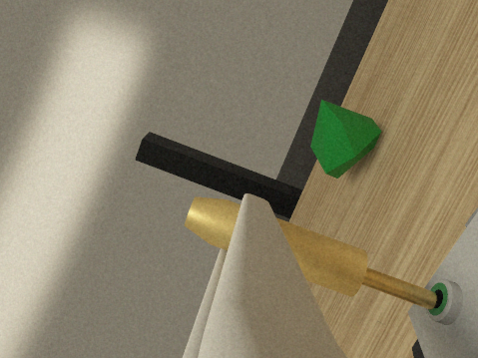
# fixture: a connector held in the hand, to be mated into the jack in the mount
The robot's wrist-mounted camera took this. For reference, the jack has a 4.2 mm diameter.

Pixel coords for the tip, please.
(434, 301)
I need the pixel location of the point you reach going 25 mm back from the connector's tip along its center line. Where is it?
(327, 262)
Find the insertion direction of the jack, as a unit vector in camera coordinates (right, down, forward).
[0.93, 0.36, 0.02]
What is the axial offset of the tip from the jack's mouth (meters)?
0.0002
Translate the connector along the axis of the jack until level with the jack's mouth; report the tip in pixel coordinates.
(435, 302)
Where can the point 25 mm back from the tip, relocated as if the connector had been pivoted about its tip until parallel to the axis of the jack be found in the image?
(329, 262)
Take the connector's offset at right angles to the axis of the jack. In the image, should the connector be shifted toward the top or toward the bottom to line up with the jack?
Toward the top
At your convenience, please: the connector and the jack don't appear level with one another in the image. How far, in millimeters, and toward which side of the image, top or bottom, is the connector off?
Toward the bottom, 0.8 mm
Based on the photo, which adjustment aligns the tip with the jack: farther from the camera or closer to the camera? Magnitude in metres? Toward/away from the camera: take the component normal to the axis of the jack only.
0.0004 m closer
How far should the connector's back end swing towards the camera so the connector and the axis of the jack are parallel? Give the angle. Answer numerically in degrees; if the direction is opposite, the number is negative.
3.9
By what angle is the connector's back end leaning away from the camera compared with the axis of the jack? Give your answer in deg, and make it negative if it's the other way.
3.9
